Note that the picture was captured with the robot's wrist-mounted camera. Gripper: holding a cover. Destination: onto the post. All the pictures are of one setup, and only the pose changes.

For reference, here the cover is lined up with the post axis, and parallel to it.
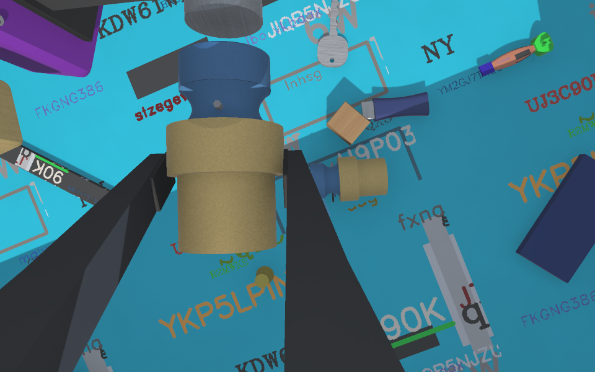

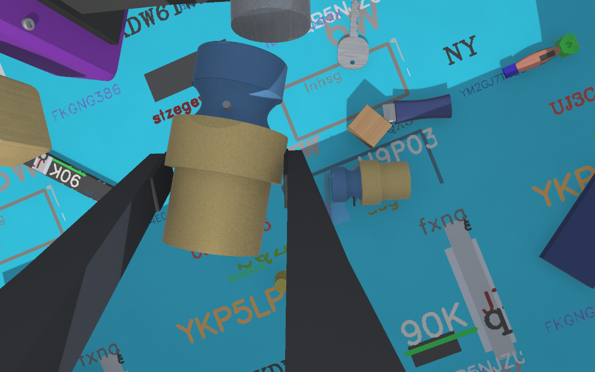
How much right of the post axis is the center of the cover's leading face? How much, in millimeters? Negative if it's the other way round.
-9.1
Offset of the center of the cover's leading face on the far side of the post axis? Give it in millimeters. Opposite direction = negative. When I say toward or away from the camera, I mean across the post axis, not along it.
5.1
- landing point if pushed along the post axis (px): (242, 33)

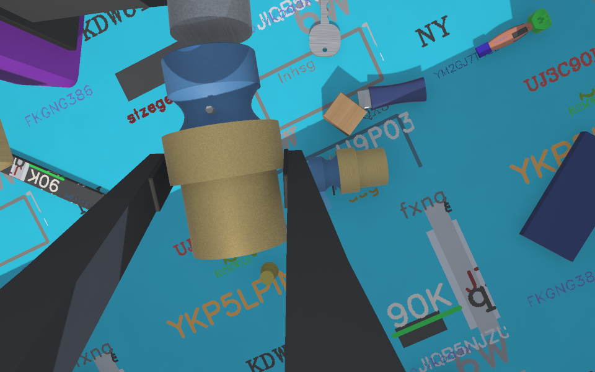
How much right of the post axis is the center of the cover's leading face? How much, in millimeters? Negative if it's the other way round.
-1.6
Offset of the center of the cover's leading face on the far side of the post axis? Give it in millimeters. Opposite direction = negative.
2.5
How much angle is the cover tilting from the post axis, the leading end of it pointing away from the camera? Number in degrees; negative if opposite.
-2
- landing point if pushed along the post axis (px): (207, 36)

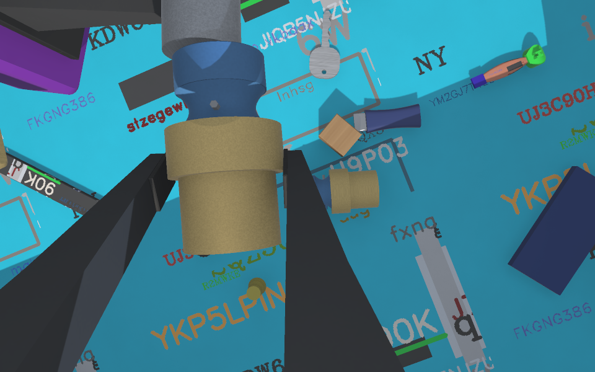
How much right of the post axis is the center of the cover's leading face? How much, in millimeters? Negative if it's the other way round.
5.1
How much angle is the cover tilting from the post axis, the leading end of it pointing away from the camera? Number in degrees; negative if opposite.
1
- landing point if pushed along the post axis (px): (218, 53)

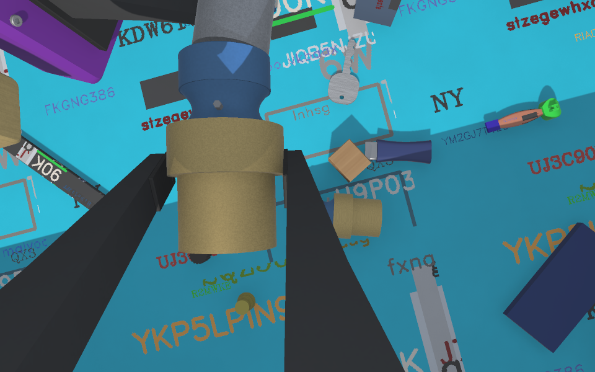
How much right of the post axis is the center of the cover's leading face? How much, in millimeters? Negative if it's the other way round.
-1.6
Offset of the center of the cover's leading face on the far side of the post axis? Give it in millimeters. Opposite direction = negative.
-1.8
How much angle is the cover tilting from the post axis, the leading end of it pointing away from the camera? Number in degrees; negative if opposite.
-2
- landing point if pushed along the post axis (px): (225, 51)

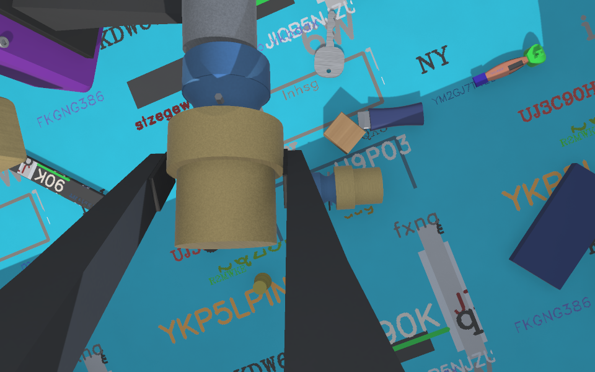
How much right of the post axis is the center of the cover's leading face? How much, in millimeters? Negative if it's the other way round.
2.1
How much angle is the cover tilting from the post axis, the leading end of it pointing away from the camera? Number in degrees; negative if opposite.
11
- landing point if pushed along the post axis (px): (226, 51)

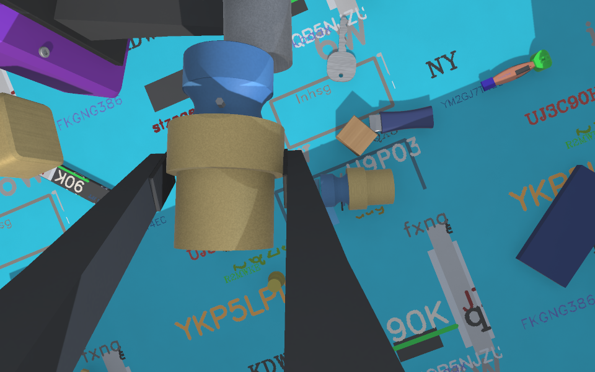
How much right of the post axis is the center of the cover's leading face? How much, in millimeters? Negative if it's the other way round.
-10.1
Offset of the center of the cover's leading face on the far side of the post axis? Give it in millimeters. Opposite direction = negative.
-13.8
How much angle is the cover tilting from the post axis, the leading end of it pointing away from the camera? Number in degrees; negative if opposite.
3
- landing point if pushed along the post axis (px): (229, 49)
